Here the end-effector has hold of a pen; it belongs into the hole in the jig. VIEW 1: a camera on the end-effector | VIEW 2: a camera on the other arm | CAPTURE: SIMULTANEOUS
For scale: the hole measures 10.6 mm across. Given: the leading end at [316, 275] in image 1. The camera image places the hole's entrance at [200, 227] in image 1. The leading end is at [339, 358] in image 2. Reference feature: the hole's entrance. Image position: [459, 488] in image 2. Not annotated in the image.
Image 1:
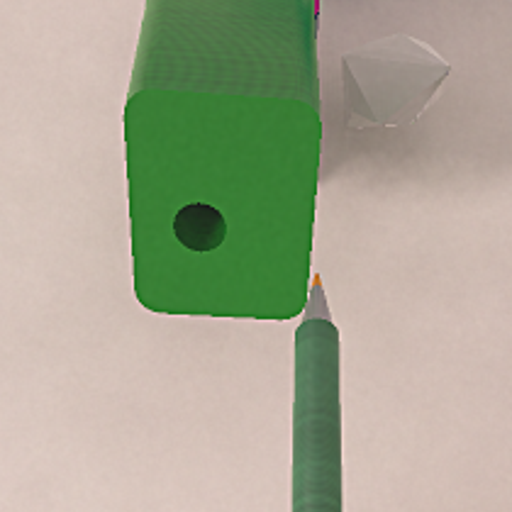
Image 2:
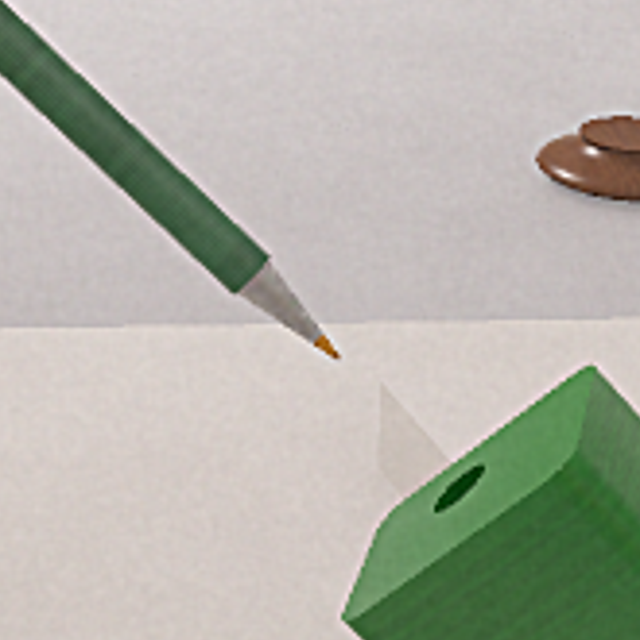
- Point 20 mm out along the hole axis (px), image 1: [195, 284]
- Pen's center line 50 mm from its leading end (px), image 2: [65, 98]
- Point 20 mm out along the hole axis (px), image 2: [371, 396]
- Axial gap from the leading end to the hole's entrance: 31.7 mm
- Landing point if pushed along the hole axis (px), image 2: [491, 518]
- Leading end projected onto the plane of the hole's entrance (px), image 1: [312, 182]
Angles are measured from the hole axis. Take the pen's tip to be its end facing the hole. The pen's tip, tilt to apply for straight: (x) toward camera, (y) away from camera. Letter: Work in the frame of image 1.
y
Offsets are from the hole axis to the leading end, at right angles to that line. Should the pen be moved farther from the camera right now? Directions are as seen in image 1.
Yes
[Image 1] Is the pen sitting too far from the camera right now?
No
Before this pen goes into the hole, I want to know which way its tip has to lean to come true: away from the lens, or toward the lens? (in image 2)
Away from the lens
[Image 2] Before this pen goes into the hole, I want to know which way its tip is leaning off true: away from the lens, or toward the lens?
Toward the lens
